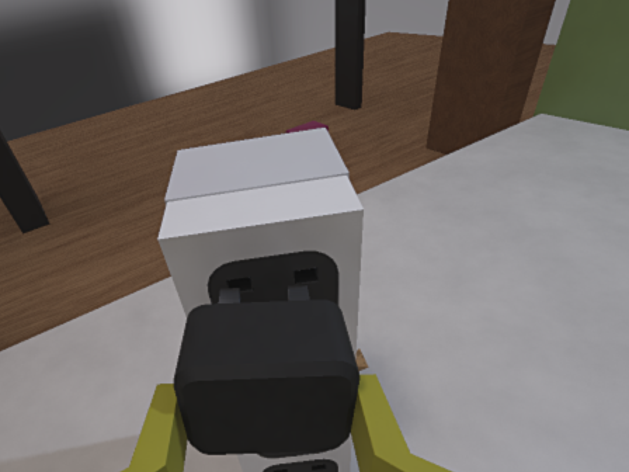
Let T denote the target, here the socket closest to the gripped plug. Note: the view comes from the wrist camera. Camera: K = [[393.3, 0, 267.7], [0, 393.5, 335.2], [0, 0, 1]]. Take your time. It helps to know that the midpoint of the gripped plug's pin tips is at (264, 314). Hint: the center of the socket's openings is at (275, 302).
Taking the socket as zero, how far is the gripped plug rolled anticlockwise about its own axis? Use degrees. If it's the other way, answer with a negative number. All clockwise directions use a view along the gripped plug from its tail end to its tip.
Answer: -6
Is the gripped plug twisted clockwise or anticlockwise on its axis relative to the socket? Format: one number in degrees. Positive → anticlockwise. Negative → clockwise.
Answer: -6
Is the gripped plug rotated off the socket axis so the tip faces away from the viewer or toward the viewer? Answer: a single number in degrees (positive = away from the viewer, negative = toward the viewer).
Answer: 5
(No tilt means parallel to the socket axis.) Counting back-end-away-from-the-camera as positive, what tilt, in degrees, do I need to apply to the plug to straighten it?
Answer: 5 degrees
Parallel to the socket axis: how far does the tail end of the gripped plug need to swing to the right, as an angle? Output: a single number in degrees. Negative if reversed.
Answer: 2
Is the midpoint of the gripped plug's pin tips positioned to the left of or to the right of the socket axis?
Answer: left
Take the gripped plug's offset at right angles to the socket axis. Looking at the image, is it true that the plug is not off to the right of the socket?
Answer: Yes
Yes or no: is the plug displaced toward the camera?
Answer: No
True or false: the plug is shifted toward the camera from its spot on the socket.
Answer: False
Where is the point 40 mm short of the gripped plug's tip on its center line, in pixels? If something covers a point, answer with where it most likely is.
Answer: (267, 404)
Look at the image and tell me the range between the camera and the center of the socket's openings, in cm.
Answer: 13.7 cm
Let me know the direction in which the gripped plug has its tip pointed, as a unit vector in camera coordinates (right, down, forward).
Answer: [-0.03, -0.64, 0.77]
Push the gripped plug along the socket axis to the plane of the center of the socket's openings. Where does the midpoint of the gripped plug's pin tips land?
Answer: (264, 308)
